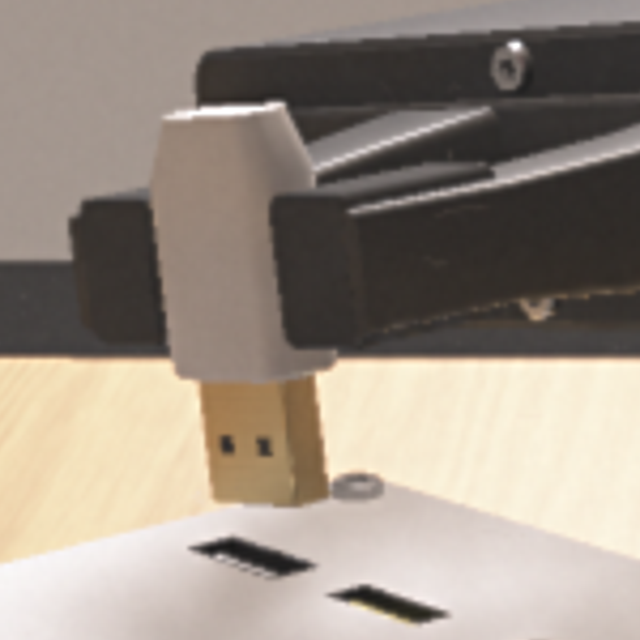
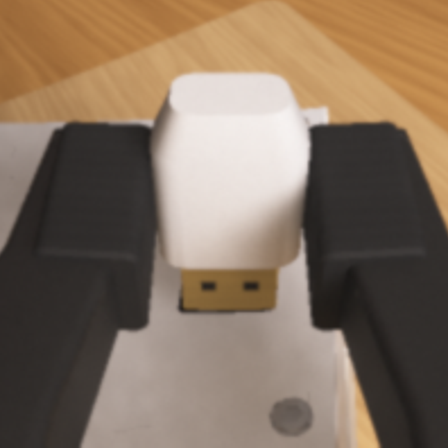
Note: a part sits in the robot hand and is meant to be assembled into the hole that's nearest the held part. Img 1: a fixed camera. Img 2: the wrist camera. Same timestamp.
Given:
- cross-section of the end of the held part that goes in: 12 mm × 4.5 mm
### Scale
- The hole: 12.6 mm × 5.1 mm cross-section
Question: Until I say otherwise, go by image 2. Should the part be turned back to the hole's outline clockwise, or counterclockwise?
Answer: clockwise

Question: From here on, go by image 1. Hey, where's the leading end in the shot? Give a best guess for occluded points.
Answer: x=271, y=501

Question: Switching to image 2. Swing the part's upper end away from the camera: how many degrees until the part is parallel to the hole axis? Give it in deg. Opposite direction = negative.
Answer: 2.5

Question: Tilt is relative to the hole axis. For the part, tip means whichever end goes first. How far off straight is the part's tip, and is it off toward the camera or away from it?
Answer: 2.5°, away from the camera

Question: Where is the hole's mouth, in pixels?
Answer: x=227, y=296

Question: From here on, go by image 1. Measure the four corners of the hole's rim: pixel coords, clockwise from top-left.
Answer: x=189, y=548, x=232, y=537, x=316, y=566, x=273, y=578

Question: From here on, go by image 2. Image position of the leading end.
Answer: x=229, y=297

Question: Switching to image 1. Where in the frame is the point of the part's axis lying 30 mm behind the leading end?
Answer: x=231, y=181

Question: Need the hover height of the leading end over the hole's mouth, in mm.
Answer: 4 mm

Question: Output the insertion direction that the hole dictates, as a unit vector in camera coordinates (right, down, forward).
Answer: [0.04, 0.98, 0.19]

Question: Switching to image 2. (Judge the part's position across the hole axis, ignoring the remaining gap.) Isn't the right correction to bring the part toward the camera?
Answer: No

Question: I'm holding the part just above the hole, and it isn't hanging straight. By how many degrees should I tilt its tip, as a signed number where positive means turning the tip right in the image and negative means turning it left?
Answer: 8.1°

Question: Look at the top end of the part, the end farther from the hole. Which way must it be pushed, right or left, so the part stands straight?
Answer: Left

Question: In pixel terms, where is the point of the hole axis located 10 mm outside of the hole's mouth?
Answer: x=215, y=253

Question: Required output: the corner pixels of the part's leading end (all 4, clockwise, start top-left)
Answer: x=184, y=283, x=275, y=283, x=276, y=310, x=183, y=310

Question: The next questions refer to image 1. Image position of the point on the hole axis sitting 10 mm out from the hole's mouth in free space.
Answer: x=248, y=452

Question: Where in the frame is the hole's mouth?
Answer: x=252, y=557

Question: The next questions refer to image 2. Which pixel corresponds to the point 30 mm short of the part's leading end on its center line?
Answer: x=229, y=139

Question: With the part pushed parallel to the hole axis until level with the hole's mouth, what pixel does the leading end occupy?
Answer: x=234, y=315

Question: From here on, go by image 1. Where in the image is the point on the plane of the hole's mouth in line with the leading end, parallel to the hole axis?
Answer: x=272, y=546

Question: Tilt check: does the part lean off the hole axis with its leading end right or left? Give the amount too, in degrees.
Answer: right, 5.0 deg

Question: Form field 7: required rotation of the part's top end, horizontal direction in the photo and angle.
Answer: Right, 5.0°

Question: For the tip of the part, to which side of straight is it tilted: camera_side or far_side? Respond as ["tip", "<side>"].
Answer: ["tip", "camera_side"]

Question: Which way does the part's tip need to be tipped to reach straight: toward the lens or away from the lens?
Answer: Away from the lens, by 6.8°.
